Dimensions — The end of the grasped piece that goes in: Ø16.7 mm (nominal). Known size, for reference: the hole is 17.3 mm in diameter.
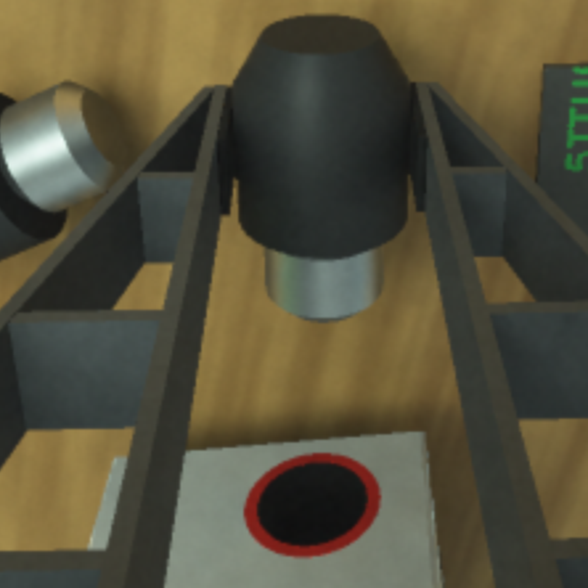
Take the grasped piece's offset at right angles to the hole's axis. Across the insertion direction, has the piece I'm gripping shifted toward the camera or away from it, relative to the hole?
It has shifted away from the camera.

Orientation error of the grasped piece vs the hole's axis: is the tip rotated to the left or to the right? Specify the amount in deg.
7° left

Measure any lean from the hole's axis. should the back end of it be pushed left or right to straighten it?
left

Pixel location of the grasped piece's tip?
(324, 298)

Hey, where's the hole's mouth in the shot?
(312, 502)

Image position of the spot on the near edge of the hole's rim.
(318, 545)

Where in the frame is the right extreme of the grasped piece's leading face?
(365, 295)

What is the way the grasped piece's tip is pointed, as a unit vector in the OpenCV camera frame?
[0.01, 0.91, 0.42]

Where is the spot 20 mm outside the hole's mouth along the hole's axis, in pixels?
(294, 399)

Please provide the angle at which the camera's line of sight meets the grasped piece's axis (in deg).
56

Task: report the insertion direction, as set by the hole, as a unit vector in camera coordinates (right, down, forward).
[0.12, 0.90, 0.42]

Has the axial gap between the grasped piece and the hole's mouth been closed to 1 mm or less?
no

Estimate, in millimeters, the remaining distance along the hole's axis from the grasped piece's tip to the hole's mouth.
35.2 mm

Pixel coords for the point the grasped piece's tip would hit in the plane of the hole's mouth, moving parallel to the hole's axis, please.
(353, 485)
